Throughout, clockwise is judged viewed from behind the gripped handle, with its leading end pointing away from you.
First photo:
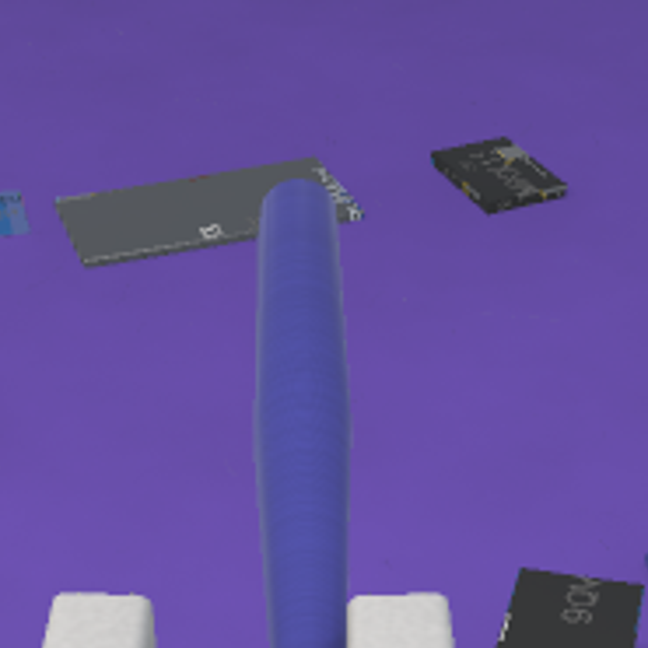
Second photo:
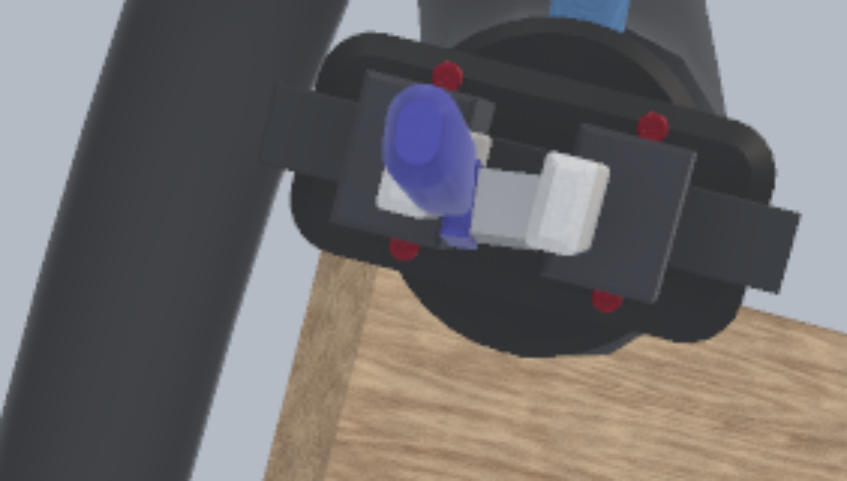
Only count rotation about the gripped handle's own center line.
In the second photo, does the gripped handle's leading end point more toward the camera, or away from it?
Toward
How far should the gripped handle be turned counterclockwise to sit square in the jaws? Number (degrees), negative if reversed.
7
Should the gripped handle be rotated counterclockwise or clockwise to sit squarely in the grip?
Counterclockwise
